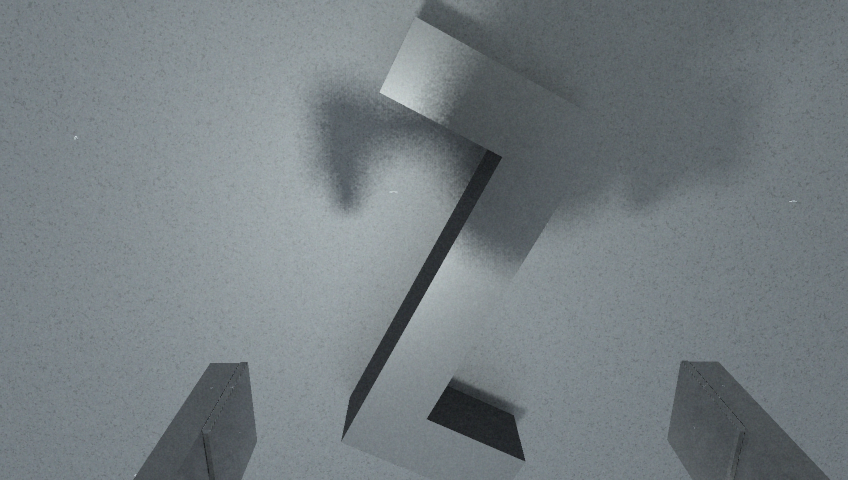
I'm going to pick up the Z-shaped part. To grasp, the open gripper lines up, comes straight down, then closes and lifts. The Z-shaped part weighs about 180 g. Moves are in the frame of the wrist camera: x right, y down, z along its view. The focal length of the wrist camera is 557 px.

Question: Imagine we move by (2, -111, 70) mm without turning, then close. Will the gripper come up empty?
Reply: Yes

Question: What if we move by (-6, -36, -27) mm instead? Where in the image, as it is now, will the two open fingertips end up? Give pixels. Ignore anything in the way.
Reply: (173, 243) and (704, 243)

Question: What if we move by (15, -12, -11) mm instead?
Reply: (310, 358) and (769, 357)

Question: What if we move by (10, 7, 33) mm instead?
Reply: (322, 394) and (656, 393)
